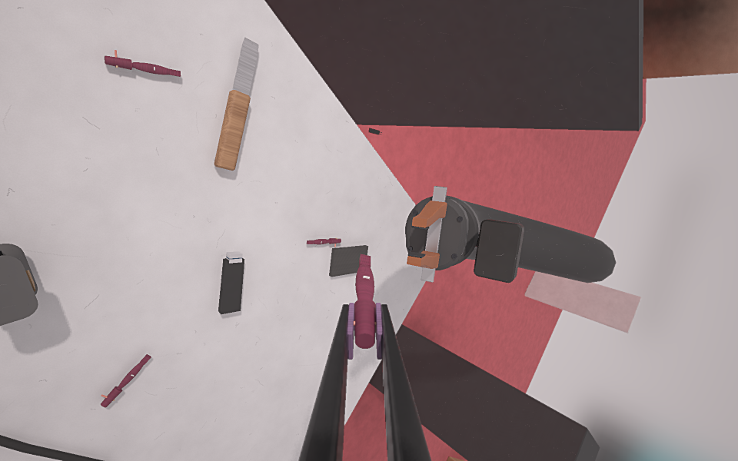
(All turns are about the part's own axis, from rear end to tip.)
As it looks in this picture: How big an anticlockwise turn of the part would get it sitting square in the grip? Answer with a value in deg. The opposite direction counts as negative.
+13
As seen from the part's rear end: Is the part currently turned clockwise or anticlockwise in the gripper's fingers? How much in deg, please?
clockwise, 13 deg
